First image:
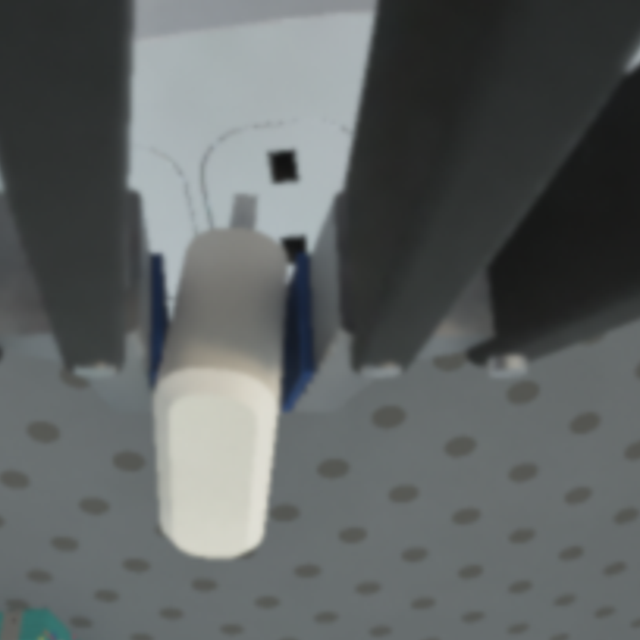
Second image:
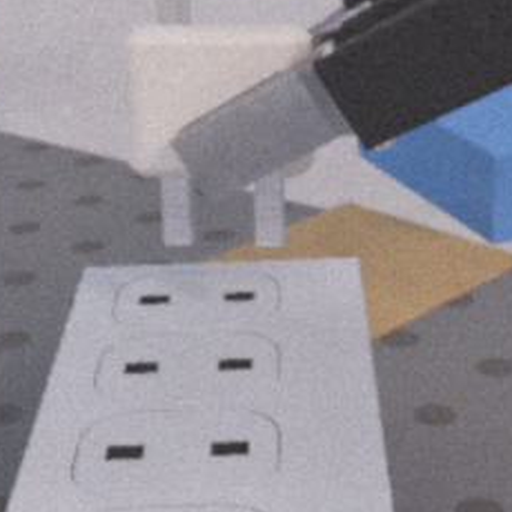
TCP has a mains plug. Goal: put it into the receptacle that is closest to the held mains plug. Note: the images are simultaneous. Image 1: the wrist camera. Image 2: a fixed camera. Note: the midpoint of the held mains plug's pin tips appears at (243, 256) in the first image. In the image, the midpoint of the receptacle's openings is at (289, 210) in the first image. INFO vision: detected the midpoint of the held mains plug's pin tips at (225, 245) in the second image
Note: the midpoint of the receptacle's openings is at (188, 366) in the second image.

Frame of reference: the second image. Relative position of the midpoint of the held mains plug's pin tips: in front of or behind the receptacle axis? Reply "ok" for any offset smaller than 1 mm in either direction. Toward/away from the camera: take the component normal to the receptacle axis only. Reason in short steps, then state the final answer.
The second image: tip at (225, 245), receptacle at (188, 366)
The first image: tip at (243, 256), receptacle at (289, 210)
Let g be the gap along the axis, d the offset away from the second image's camera, and s the offset to the right in the second image
s ≈ 10.4 mm
In the second image it looks 27.3 mm out along the axis: 0.89 g + 0.46 d - 0.01 s = 27.3
In the first image it looks -9.0 mm across the axis (right is positive): -0.99 d - 0.11 s = -9.0
Solving: g = 26.7 mm, d = 7.9 mm
Final answer: Behind

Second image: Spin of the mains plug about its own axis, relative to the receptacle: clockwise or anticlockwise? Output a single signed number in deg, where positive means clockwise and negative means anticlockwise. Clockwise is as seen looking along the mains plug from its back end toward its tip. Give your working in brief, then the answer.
Across its tip, its midline runs from (166, 244) to (284, 246)
Matched to the receptacle, that would run from (164, 247) to (285, 243)
So it's rolled about 10° clockwise
Final answer: +10

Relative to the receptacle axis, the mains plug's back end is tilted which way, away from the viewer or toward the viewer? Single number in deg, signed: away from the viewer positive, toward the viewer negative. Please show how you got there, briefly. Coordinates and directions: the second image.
If it were straight, the mains plug would be seen about 67° from end-on
It's seen about 73° from end-on
Its back end leans 73 - 67 = 6° away from the viewer, so its tip points toward the viewer
Final answer: +6

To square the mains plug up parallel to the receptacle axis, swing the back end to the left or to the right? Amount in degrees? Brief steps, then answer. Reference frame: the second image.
Tip at (225, 245)
50 mm back along its center line: (216, 33)
If it were straight, that would be at (213, 38)
The difference has a component of 3.1 px to the right
At about 4.47 px/mm, that's 3.1 / 4.47 = 0.7 mm
Its back end leans asin(0.7 / 50) = 1° that way, so its tip points to the left
Final answer: 1° left
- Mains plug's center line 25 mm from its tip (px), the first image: (230, 354)
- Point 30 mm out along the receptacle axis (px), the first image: (297, 303)
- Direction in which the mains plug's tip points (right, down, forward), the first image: [0.13, -0.74, 0.66]
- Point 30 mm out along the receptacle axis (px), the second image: (180, 248)
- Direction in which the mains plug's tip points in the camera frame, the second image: [0.03, 0.97, 0.25]
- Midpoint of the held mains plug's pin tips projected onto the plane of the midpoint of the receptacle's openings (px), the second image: (231, 347)
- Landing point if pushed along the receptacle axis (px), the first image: (242, 176)
